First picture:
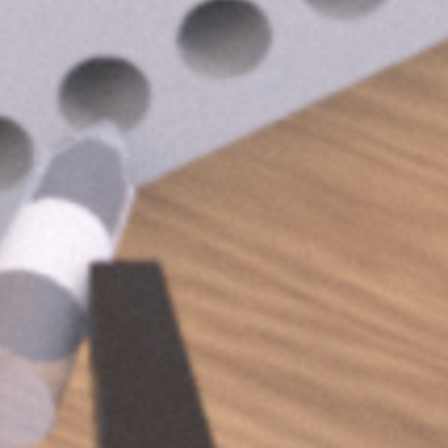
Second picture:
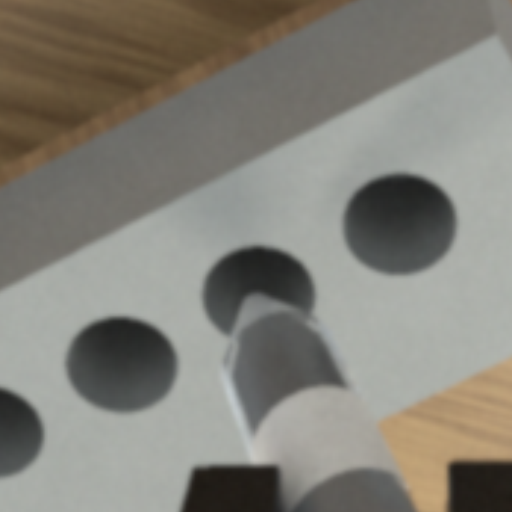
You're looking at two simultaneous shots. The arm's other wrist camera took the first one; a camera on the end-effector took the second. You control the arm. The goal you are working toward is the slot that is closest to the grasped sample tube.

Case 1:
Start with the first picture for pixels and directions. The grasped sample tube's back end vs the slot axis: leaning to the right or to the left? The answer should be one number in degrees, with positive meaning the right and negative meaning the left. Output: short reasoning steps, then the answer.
Leading end at x=107, y=130
30 mm back along its center line: x=39, y=293
If it were straight, that would be at x=129, y=300
The difference has a component of 88.1 px to the left
At about 9.98 px/mm, that's 88.1 / 9.98 = 8.8 mm
Its back end leans asin(8.8 / 30) = 17° that way, so its leading end points to the right
Answer: -17
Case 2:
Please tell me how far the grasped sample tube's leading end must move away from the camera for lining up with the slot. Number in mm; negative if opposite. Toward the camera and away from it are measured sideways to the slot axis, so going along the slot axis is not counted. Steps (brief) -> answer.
The first picture: leading end at x=107, y=130, slot at x=104, y=96
The second picture: leading end at x=254, y=305, slot at x=259, y=296
Let g be the gap along the axis, d the offset away from the first picture's camera, and s the offset to the right in the first picture
s ≈ -0.2 mm
In the first picture it looks 4.1 mm out along the axis: 0.53 g + 0.85 d = 4.1
In the second picture it looks 1.0 mm out along the axis: 0.55 g - 0.81 d + 0.21 s = 1.0
Solving: g = 4.7 mm, d = 1.9 mm
Answer: -1.9
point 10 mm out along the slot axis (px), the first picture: x=110, y=142
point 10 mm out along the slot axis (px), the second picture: x=252, y=353
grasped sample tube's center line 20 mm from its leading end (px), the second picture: x=306, y=426
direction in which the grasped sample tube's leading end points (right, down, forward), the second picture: [-0.33, -0.29, 0.90]
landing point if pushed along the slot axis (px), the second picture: x=257, y=280
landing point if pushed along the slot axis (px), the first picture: x=104, y=110
